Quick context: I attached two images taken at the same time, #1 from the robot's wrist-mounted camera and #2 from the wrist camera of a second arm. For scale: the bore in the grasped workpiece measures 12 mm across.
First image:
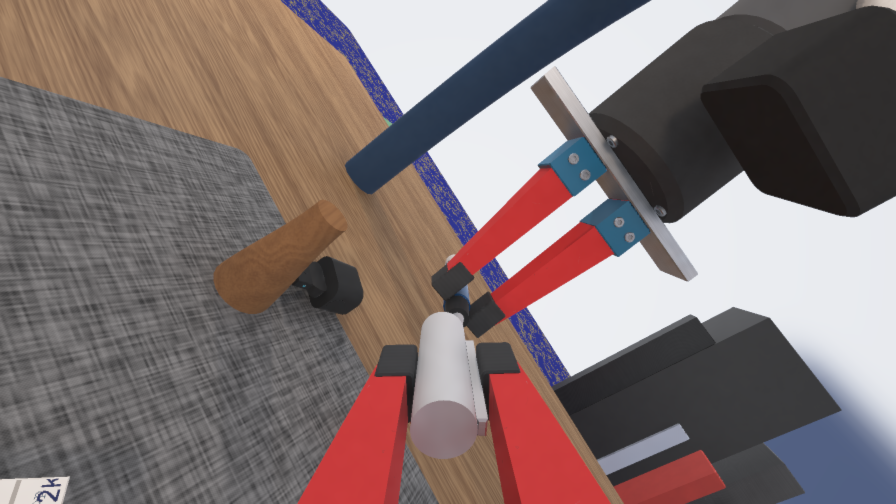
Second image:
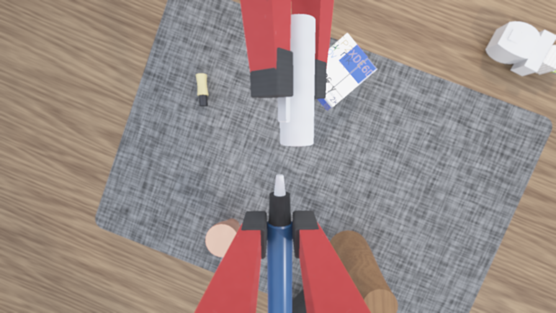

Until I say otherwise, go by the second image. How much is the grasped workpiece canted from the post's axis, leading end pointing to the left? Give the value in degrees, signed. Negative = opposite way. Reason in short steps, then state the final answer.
Leading end at [296, 143]
30 mm back along its center line: [296, 72]
If it were straight, that would be at [297, 72]
The difference has a component of 0.9 px to the left
At about 2.39 px/mm, that's 0.9 / 2.39 = 0.4 mm
Its rear end leans asin(0.4 / 30) = 1° that way, so its leading end points to the right
Answer: -1
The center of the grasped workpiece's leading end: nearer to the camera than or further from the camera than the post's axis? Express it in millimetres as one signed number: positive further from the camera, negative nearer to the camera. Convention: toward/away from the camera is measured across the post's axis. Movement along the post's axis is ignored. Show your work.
The second image: leading end at [296, 143], post at [279, 175]
The first image: leading end at [442, 331], post at [457, 328]
Let g be the gap along the axis, d the offset away from the second image's camera, and s the offset to the right in the second image
s ≈ 7.5 mm
In the second image it looks 13.9 mm out along the axis: 0.97 g + 0.25 d - 0.01 s = 13.9
In the first image it looks -5.2 mm across the axis (right is positive): -0.83 d - 0.56 s = -5.2
Solving: g = 14.1 mm, d = 1.2 mm
Answer: 1.2
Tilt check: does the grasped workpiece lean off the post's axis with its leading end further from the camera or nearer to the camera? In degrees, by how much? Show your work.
If it were straight, the grasped workpiece would be seen about 83° from end-on
It's seen about 82° from end-on
Its rear end leans 83 - 82 = 1° nearer to the camera, so its leading end points further from the camera
Answer: 1° further
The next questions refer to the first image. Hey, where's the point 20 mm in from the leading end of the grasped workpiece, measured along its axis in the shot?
[442, 360]
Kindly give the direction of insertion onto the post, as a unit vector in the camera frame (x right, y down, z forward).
[0.01, -0.23, 0.97]
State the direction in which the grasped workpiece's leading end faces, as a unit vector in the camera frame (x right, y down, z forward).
[-0.02, -0.23, 0.97]
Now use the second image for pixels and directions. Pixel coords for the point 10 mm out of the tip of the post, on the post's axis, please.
[279, 153]
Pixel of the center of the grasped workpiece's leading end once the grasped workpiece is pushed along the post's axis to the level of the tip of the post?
[296, 174]
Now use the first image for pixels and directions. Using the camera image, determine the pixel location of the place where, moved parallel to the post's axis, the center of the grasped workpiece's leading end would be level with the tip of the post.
[443, 315]
